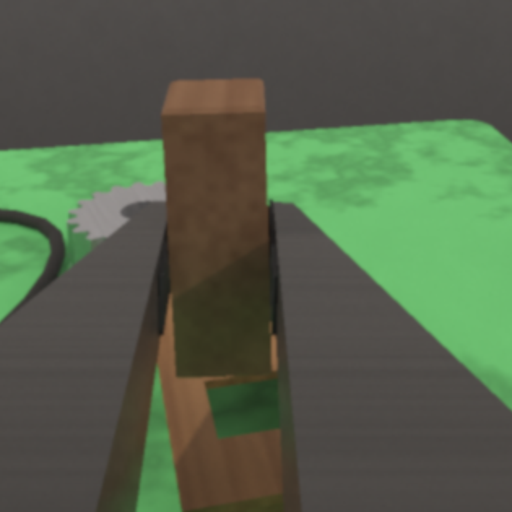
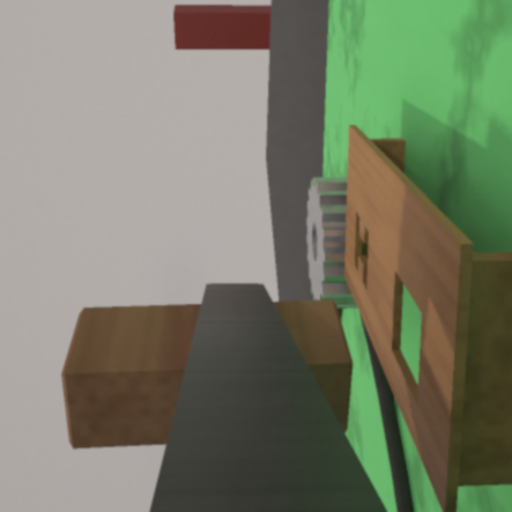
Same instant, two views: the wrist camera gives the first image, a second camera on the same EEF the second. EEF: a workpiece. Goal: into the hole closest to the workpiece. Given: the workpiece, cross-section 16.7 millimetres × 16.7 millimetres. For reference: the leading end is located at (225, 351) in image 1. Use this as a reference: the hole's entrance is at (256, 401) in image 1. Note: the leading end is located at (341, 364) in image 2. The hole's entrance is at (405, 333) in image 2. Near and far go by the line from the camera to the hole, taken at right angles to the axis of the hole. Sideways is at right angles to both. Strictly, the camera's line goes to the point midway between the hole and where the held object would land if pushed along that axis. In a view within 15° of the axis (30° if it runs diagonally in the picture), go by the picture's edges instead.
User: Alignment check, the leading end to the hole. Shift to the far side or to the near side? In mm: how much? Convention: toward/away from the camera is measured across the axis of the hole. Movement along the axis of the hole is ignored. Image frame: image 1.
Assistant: far side, 1.9 mm

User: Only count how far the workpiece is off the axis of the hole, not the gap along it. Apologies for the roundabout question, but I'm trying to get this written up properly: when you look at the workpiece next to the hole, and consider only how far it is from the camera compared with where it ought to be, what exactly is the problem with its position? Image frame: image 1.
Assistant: It's too close to the camera
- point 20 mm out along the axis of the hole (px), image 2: (300, 335)
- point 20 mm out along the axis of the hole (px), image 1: (252, 305)

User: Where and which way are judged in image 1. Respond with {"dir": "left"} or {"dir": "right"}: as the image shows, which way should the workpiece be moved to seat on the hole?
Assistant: {"dir": "right"}
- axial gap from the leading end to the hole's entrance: 12.2 mm
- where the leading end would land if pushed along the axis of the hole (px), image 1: (227, 409)
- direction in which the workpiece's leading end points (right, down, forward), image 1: [0.02, 0.97, 0.25]
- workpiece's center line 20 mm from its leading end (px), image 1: (221, 251)
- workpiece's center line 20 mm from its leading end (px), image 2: (236, 369)

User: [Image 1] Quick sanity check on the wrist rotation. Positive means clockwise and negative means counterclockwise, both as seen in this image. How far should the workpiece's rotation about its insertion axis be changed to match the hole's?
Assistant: -11°
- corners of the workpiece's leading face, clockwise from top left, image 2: (336, 305), (353, 363), (347, 429), (332, 366)
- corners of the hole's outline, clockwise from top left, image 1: (203, 381), (289, 368), (312, 423), (217, 438)
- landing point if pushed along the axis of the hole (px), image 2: (405, 363)

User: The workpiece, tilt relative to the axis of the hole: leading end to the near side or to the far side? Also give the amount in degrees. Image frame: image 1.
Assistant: far side, 1°

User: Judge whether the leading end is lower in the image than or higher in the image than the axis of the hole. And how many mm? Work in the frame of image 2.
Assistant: lower, 5.3 mm

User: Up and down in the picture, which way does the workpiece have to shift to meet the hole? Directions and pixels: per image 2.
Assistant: Up
